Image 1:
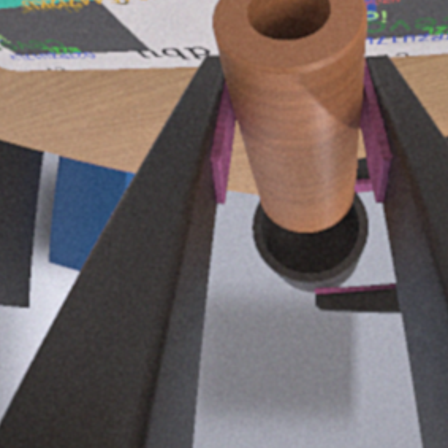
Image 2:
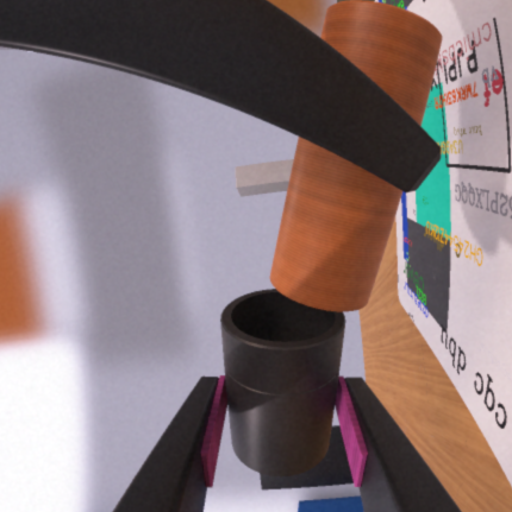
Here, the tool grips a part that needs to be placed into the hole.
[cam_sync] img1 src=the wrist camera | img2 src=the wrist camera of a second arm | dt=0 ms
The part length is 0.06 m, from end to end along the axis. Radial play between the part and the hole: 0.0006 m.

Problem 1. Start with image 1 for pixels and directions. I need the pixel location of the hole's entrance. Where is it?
[310, 226]
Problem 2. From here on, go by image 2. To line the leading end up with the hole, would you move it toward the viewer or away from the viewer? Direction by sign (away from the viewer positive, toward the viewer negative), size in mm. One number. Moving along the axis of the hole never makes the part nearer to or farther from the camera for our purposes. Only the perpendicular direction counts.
-1.0
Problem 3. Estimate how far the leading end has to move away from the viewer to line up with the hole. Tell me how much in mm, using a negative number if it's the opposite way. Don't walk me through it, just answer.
-1.0
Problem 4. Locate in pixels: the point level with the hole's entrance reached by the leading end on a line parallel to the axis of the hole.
[317, 313]
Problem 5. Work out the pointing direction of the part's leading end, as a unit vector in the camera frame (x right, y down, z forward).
[-0.19, 0.83, 0.53]
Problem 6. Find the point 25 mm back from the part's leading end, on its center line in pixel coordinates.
[347, 178]
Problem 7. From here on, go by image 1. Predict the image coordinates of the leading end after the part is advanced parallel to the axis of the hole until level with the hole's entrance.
[307, 195]
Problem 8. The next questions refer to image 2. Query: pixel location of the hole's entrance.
[283, 313]
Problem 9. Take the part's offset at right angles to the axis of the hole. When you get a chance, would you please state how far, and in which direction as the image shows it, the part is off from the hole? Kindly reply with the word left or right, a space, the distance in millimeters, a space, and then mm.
right 8.1 mm
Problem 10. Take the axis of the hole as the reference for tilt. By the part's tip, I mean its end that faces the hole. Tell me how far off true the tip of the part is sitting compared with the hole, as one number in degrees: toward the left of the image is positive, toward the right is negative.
10°
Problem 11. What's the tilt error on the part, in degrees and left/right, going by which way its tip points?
10° left
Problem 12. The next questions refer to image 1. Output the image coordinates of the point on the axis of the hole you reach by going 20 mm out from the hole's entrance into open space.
[306, 208]
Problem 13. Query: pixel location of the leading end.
[306, 187]
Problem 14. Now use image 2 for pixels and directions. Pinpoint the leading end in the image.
[319, 286]
